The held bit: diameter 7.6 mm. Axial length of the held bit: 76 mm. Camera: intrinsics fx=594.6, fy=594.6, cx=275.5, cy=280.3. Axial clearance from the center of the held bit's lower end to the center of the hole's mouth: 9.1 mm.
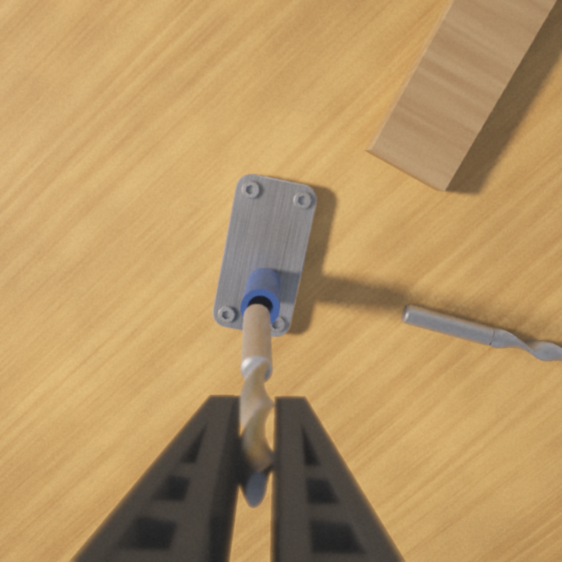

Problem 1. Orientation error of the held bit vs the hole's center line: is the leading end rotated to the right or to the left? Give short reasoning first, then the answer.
Leading end at [256, 315]
50 mm back along its center line: [256, 407]
If it were straight, that would be at [246, 375]
The difference has a component of 9.4 px to the right
At about 4.77 px/mm, that's 9.4 / 4.77 = 2.0 mm
Its tail end leans asin(2.0 / 50) = 2° that way, so its leading end points to the left
Answer: Left
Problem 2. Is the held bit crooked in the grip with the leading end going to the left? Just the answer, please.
Yes
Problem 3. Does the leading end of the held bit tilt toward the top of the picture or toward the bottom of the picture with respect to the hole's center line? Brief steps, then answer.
Leading end at [256, 315]
50 mm back along its center line: [256, 407]
If it were straight, that would be at [246, 375]
The difference has a component of 32.7 px toward the bottom of the picture
At about 4.51 px/mm, that's 32.7 / 4.51 = 7.3 mm
Its tail end leans asin(7.3 / 50) = 8° that way, so its leading end points toward the top of the picture
Answer: Up
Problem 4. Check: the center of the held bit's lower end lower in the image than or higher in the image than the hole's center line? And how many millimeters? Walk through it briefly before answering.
Leading end at [256, 315], hole at [260, 308]
Gap along the axis ≈ 9.1 mm
Pushed straight in, it lands at [258, 308]
Its miss has a component of 0.1 px toward the top of the picture
Scale that way ≈ 3.18 px/mm
Offset = 0.1 / 3.18 = 0.0 mm
Answer: 0.0 mm
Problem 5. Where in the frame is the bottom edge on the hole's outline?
[260, 320]
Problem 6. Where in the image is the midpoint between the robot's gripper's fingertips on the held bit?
[257, 438]
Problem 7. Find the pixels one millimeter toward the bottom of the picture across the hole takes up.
3.2
